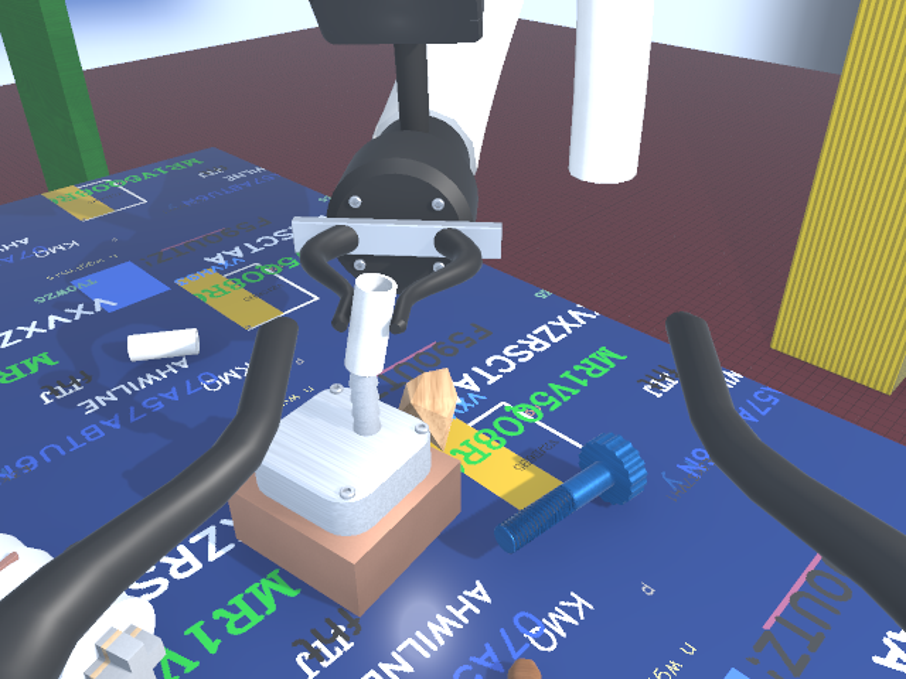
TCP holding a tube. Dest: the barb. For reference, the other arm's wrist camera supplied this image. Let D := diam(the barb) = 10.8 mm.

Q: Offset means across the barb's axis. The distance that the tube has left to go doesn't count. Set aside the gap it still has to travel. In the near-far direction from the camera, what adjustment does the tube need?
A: Move it farther from the camera.

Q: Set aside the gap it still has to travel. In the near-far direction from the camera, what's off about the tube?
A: It's too near the camera.

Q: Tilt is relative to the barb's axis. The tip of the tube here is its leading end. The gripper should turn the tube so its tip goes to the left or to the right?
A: So the tip goes to the right.

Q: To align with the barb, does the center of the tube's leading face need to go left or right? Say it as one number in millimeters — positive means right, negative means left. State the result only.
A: -0.6

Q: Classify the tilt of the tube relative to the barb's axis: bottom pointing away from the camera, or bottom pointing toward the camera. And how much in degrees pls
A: Away, 2°
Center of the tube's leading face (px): [363, 365]
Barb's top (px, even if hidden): [362, 368]
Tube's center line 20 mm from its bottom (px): [370, 318]
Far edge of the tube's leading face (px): [363, 354]
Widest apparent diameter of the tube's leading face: 39 px
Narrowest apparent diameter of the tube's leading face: 23 px
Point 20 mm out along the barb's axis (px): [358, 321]
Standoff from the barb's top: 2.5 mm
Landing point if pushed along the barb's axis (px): [364, 371]
